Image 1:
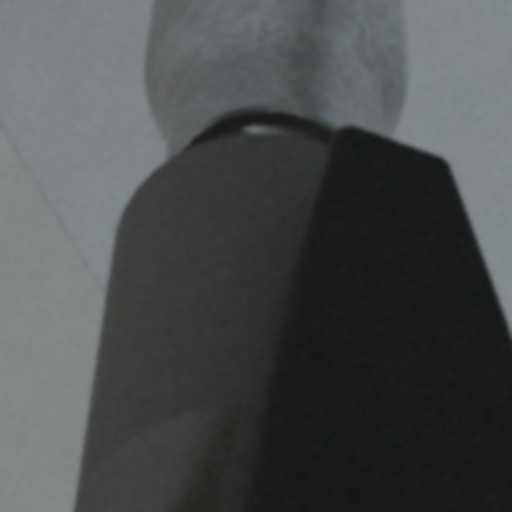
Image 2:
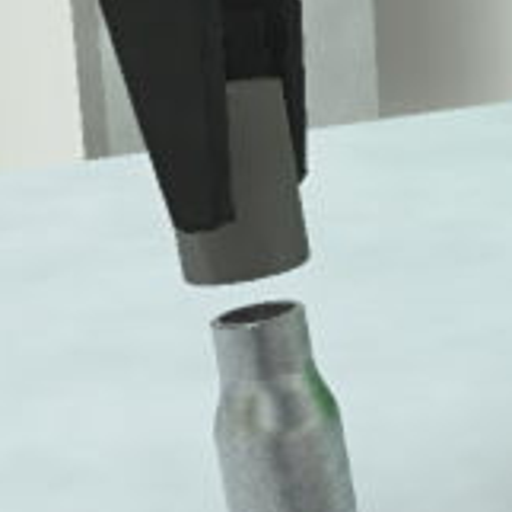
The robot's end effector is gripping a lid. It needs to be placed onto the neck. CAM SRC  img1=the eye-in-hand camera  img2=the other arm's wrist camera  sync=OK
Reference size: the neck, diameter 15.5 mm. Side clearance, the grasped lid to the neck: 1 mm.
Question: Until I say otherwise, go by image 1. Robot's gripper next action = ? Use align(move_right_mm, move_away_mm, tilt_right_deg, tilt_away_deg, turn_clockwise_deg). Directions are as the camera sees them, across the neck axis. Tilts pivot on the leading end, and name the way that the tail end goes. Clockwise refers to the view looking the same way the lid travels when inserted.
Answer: align(0.2, -0.2, 0, 0, 0)
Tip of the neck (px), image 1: (269, 202)
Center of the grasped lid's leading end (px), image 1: (264, 262)
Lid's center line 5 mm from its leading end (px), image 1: (263, 305)
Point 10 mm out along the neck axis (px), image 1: (266, 282)
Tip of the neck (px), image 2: (257, 312)
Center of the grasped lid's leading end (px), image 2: (247, 268)
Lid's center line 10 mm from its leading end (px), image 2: (236, 208)
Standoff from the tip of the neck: 7.4 mm
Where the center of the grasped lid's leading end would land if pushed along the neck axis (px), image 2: (255, 313)
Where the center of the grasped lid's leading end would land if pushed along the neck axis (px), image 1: (267, 204)
